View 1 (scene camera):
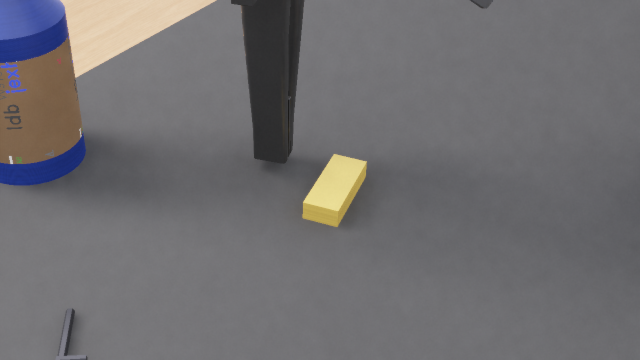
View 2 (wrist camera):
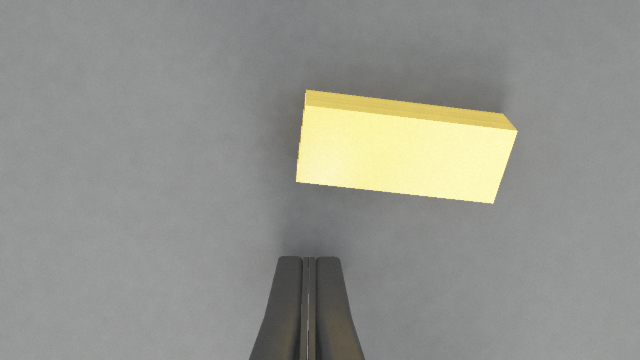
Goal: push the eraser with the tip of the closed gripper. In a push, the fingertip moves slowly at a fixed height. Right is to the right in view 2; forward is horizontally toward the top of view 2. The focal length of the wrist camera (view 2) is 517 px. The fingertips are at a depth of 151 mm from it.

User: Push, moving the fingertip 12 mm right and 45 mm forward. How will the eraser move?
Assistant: It slides, and turns clockwise by about 35° (seen from above).
